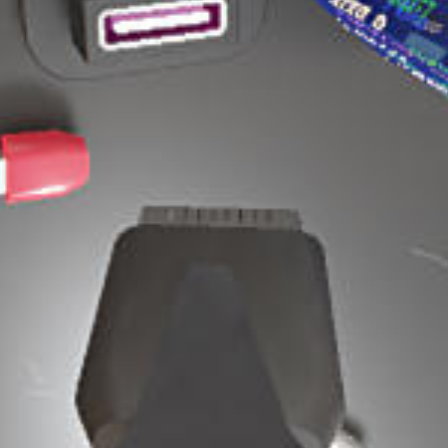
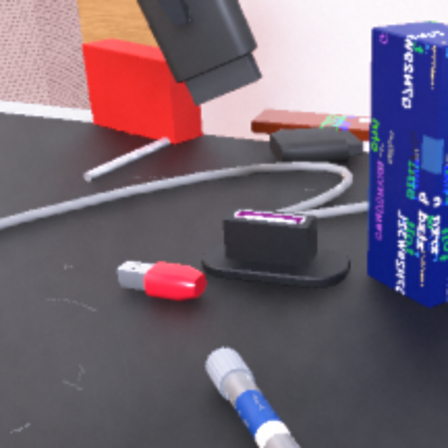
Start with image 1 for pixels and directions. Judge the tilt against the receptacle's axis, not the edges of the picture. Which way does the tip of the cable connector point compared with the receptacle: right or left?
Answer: Right
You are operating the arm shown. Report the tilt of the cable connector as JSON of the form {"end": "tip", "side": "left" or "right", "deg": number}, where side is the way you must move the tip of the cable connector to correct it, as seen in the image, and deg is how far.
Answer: {"end": "tip", "side": "left", "deg": 24}
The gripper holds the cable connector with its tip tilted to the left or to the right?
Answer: The tip is tilted to the right.
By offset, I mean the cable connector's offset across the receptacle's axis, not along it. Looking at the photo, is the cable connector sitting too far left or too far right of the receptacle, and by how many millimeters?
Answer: Too far left, 6.6 mm
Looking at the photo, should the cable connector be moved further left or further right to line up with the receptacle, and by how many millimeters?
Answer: Further right, 6.6 mm
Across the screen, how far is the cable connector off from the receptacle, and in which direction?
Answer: 6.6 mm to the left
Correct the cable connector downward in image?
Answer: No
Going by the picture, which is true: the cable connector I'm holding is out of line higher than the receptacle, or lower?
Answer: lower
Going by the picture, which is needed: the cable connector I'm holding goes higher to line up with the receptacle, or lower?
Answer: higher
